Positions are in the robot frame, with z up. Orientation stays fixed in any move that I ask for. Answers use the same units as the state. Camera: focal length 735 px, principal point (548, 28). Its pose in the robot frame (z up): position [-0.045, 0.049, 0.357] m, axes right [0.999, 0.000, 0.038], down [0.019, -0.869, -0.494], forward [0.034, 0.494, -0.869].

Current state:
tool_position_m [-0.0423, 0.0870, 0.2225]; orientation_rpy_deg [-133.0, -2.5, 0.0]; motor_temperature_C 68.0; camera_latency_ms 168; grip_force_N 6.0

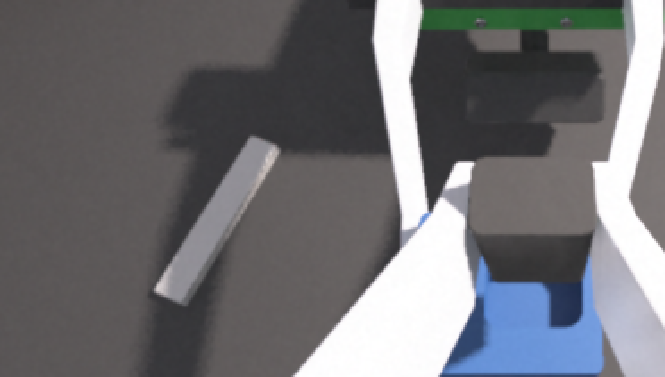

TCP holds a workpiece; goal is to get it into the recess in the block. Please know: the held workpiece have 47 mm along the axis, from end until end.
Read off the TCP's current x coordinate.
-0.0423
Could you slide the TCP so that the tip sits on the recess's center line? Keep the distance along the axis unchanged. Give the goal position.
[-0.0437, 0.0835, 0.2224]
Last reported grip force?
6.0 N
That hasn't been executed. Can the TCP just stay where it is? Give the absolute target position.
[-0.0423, 0.0870, 0.2225]
